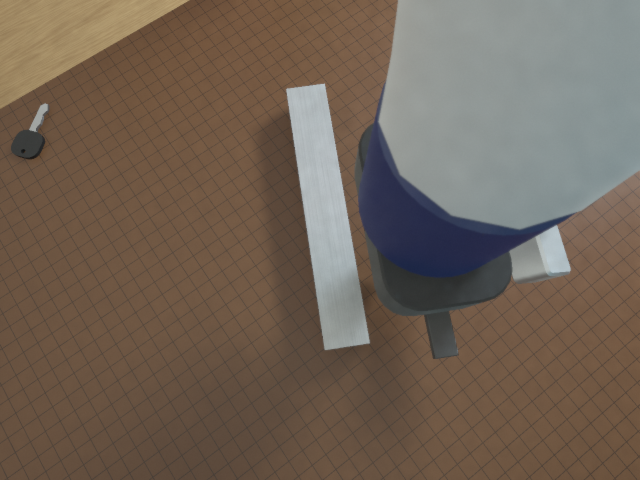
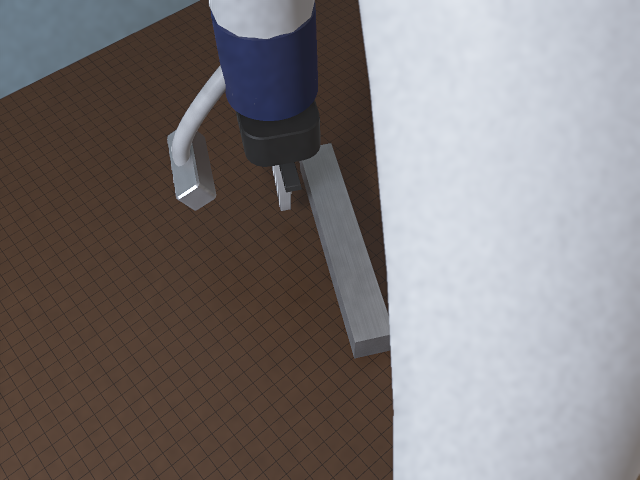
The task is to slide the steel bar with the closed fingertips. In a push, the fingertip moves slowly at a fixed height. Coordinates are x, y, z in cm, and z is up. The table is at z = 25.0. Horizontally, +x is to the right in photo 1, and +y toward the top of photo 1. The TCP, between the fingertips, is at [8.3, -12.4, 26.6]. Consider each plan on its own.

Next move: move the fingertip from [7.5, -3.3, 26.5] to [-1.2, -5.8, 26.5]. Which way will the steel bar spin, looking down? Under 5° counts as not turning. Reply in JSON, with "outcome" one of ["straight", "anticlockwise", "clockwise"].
{"outcome": "anticlockwise"}

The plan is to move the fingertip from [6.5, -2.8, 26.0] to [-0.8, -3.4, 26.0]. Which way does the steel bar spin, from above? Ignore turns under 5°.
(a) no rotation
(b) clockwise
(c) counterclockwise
c

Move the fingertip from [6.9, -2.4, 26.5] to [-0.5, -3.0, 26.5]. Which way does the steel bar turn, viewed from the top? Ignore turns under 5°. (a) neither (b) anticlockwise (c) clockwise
b
